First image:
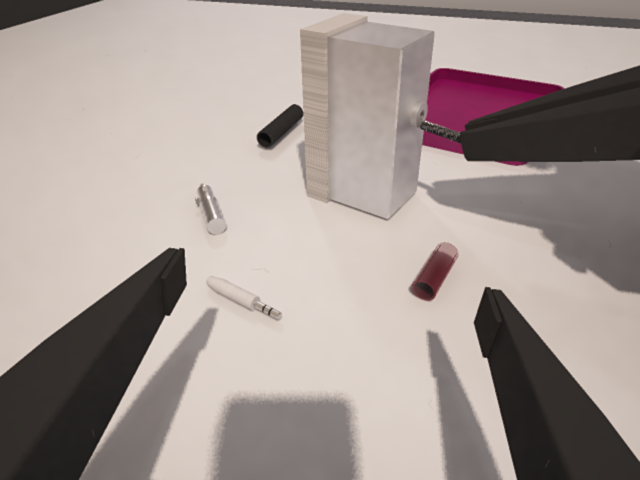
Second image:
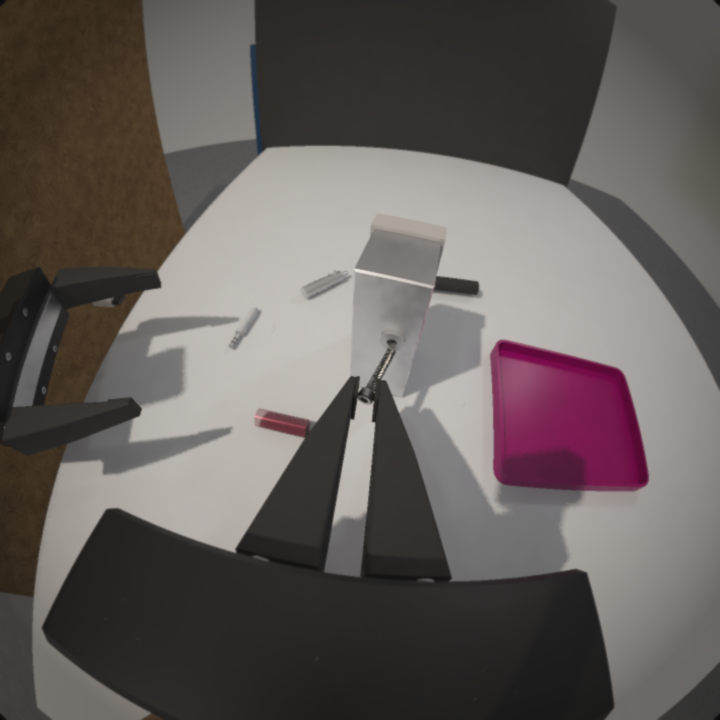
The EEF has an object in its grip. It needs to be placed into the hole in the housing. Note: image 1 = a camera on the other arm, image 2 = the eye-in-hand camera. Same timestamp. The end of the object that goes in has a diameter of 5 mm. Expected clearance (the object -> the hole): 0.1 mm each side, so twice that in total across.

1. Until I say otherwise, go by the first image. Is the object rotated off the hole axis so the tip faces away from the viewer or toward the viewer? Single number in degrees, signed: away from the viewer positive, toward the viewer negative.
10
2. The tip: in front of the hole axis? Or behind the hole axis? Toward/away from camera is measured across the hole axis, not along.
behind
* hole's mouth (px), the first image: (422, 115)
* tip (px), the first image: (422, 124)
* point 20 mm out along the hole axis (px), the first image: (459, 123)
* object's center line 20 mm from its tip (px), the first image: (455, 136)
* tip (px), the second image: (391, 350)
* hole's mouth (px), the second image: (391, 342)
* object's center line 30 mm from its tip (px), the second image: (366, 396)
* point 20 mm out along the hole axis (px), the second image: (383, 374)
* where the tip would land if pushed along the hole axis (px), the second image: (391, 350)
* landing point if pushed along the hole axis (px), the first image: (421, 124)
